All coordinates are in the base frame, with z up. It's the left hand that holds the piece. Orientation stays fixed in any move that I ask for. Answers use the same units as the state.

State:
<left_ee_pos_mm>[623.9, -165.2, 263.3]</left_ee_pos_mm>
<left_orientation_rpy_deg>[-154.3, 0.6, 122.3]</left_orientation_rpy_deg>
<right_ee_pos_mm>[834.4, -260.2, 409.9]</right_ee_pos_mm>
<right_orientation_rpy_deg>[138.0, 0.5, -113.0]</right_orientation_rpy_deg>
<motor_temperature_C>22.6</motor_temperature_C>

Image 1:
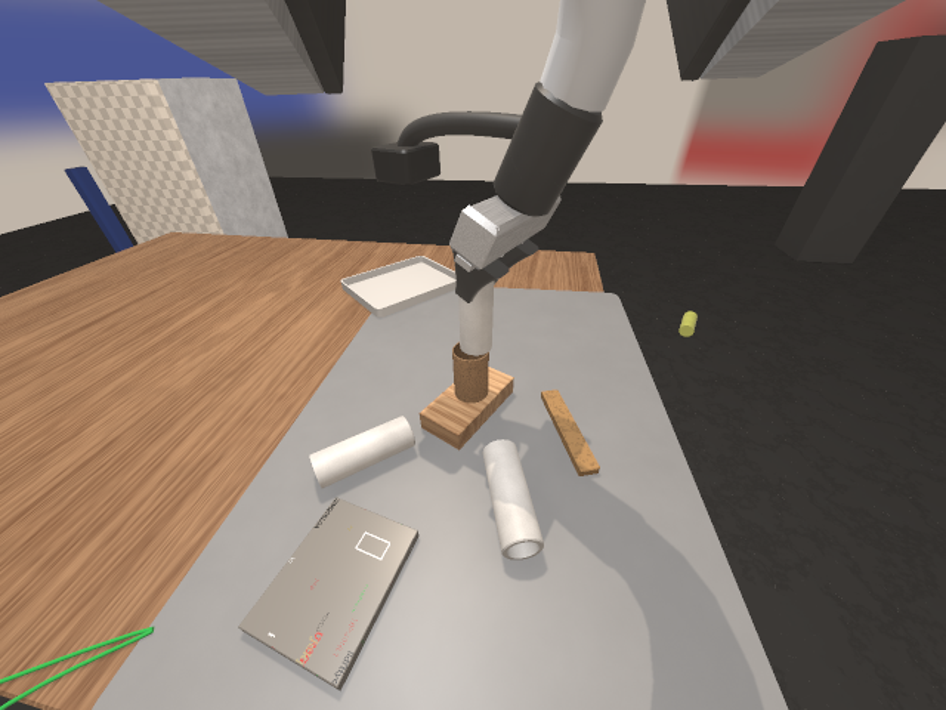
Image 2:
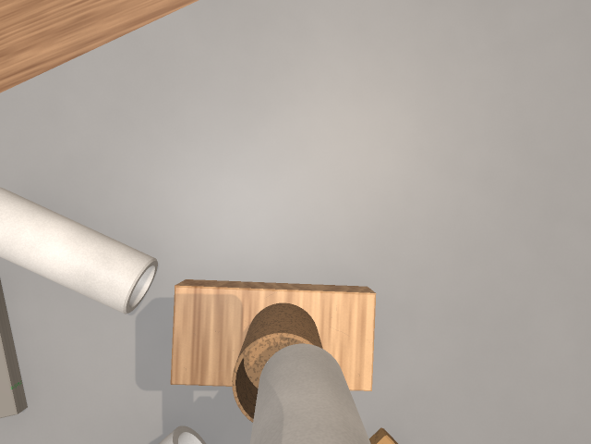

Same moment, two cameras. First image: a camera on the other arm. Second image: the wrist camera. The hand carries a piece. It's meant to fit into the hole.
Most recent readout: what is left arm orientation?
[-154.3, 0.6, 122.3]
